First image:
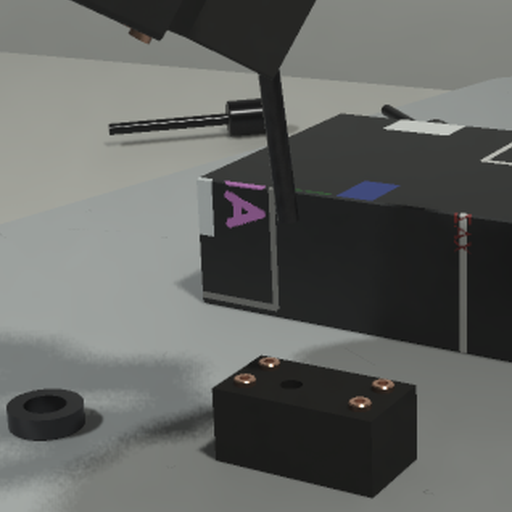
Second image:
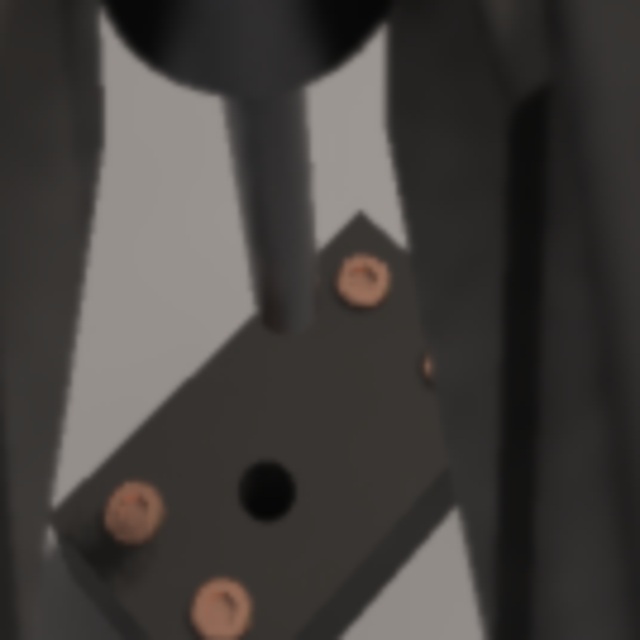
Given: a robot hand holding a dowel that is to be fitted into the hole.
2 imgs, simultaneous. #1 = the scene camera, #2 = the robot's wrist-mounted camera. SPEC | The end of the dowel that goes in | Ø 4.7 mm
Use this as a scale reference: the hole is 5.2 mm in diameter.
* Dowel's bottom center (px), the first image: x=288, y=220
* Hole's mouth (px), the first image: x=290, y=384
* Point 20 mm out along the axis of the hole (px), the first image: x=287, y=302
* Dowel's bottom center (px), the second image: x=287, y=301
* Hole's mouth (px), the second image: x=266, y=491
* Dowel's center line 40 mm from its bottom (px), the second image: x=257, y=40
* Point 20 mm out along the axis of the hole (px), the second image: x=260, y=408
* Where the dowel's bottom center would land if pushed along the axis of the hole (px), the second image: x=294, y=489
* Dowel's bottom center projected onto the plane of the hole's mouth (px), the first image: x=294, y=388
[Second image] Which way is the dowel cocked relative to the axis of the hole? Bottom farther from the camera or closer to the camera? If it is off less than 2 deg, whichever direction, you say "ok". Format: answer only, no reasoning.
Farther
